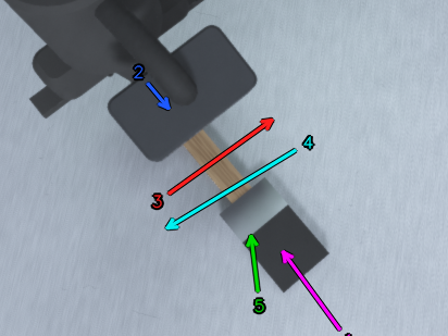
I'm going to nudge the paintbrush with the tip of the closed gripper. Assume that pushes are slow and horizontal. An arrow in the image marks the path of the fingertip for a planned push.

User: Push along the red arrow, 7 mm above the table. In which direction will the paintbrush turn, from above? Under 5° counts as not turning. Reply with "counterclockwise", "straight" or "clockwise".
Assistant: clockwise
